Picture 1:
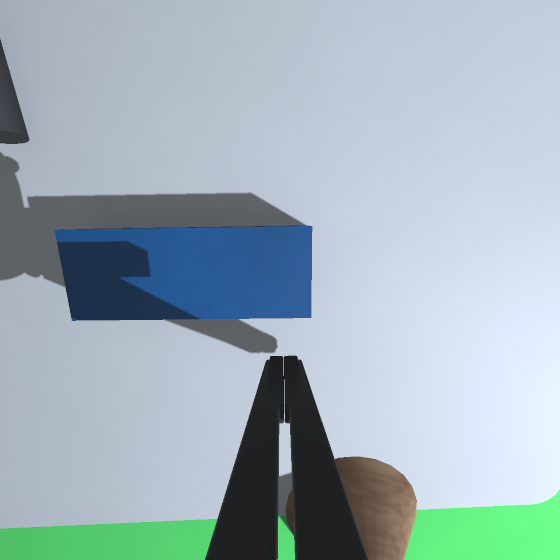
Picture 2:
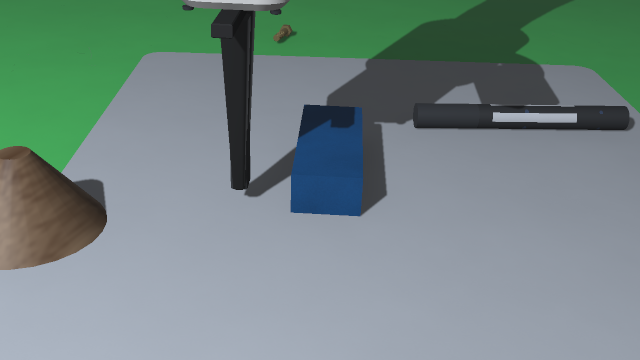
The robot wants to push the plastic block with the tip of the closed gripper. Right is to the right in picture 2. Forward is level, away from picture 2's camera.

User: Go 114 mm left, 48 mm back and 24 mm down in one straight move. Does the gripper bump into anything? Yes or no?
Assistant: Yes
